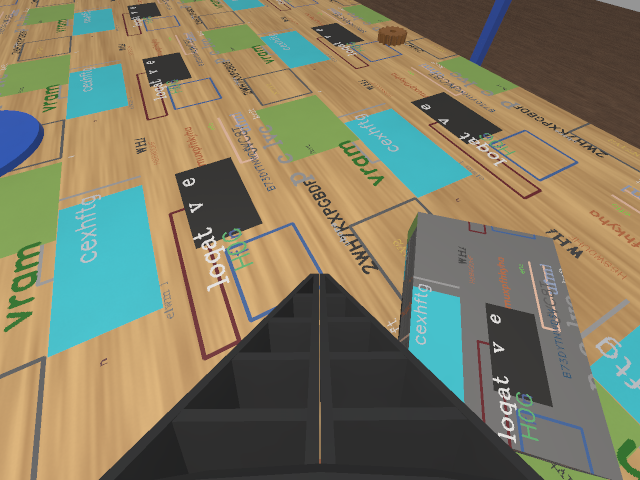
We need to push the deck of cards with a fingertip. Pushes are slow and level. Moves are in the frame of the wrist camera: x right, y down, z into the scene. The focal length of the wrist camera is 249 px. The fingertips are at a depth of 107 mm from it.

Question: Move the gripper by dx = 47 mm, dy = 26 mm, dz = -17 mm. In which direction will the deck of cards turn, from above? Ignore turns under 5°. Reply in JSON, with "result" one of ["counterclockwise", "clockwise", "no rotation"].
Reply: {"result": "counterclockwise"}

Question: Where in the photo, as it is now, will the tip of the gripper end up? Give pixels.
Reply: (448, 363)

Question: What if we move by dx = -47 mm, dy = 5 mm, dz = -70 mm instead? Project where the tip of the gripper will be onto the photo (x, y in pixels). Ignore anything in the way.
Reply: (2, 400)

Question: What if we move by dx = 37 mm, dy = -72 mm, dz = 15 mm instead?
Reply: (395, 132)

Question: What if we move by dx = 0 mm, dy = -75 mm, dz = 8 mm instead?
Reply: (319, 119)
